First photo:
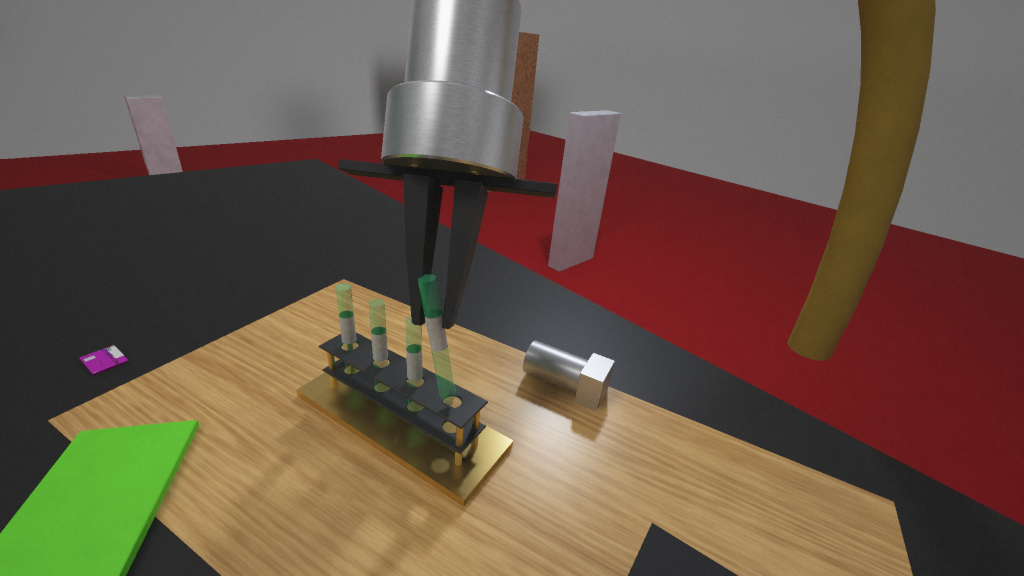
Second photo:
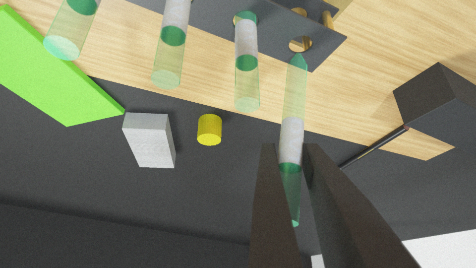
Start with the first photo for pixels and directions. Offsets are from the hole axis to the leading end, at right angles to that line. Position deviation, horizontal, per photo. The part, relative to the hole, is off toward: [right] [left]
Left
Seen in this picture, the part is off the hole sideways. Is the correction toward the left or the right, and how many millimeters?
Toward the right, 1.6 mm
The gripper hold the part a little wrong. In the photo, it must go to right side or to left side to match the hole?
Right side
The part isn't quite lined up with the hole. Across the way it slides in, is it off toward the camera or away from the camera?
toward
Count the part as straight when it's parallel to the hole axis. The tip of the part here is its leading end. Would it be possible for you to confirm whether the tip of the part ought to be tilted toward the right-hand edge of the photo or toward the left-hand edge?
It ought to be tilted toward the left-hand edge.
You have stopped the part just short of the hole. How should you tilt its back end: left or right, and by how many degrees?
Right, 9°
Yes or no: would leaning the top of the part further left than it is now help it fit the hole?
no
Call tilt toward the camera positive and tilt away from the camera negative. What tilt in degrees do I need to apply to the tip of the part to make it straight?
-3°
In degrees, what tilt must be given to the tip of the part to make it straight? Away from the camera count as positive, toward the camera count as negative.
+3°
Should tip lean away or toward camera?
away
